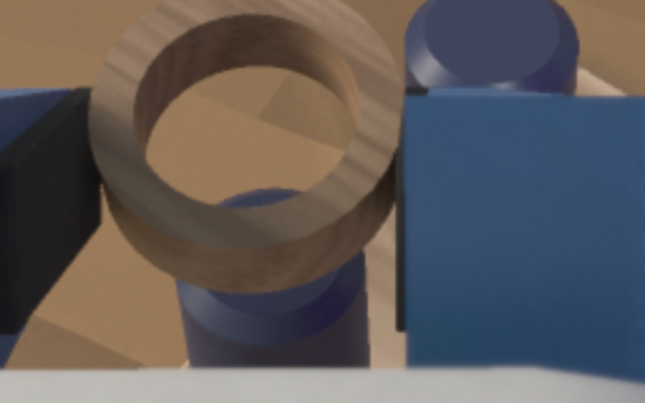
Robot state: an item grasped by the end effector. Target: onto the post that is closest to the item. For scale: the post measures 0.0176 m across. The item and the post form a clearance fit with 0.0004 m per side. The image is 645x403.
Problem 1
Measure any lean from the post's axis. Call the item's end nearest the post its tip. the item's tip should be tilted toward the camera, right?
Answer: yes
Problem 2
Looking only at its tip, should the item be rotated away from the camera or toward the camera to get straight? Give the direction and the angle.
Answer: Toward the camera, 7°
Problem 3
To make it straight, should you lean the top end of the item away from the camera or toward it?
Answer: away
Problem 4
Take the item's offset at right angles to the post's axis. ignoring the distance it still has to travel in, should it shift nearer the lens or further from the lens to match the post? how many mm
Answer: further from the lens, 2 mm
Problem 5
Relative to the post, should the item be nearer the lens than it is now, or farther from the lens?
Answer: Farther
